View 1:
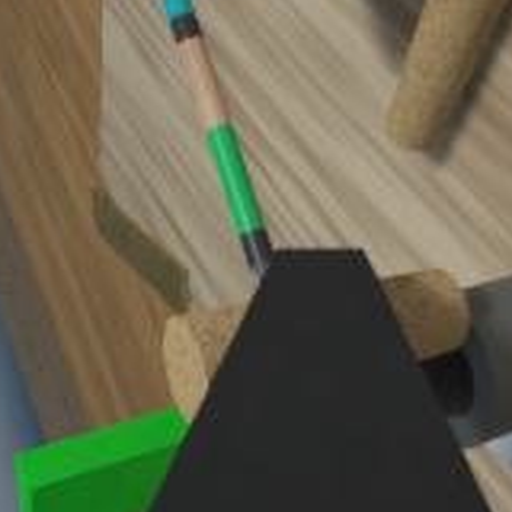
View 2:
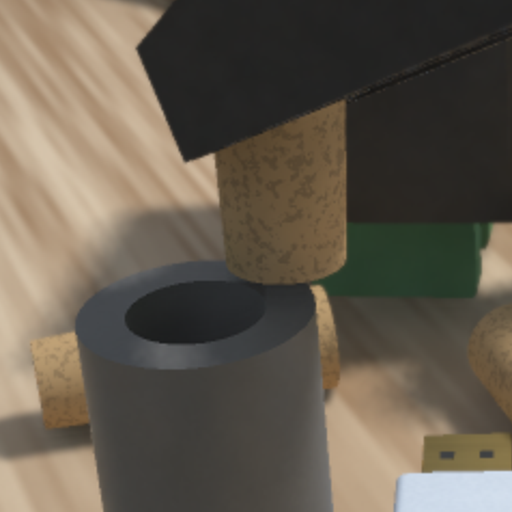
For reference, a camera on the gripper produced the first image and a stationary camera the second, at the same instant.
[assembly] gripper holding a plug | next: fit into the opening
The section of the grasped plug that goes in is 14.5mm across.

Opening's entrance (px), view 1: (445, 373)
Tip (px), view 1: (442, 309)
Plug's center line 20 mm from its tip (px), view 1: (332, 336)
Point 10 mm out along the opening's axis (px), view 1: (394, 390)
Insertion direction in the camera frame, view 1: [0.86, -0.23, 0.45]
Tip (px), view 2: (286, 259)
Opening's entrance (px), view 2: (195, 311)
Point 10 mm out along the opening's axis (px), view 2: (185, 224)
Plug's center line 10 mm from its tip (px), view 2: (281, 172)
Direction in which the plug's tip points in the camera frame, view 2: [0.03, 0.88, 0.47]
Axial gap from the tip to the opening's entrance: 1.7 mm
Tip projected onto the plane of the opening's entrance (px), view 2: (287, 274)
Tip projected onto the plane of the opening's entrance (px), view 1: (451, 307)
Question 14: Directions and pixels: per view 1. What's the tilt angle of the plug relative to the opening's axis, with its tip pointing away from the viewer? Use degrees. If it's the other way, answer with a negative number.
1
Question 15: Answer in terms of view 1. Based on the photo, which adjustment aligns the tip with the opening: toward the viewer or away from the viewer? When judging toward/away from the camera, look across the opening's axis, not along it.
Away
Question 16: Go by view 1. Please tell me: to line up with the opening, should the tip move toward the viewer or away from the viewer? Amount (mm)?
Away, 7.3 mm
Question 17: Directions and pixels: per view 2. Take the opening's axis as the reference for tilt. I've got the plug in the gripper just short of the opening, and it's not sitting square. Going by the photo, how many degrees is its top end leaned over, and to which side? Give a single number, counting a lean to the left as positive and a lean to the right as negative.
-2°
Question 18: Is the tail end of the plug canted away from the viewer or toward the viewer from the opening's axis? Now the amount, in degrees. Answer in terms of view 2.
Away, 1°
